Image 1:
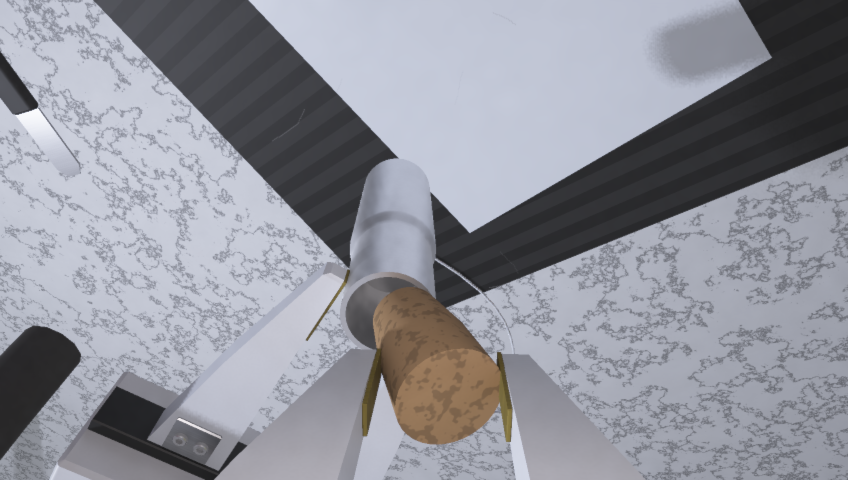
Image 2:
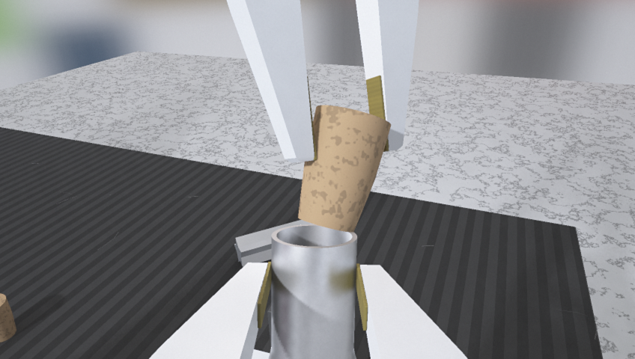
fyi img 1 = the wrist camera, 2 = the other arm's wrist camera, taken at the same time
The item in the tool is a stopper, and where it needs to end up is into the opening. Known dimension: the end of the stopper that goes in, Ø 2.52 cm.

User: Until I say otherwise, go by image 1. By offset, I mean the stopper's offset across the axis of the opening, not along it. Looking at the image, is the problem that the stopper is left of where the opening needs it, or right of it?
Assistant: It's right of it.

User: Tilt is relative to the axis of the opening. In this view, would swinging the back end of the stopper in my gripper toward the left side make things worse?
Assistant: No

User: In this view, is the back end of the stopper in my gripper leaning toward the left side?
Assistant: No

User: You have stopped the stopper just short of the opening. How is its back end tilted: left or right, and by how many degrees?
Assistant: Right, 16°

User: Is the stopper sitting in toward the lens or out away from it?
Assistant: in

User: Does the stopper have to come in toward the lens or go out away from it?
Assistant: out
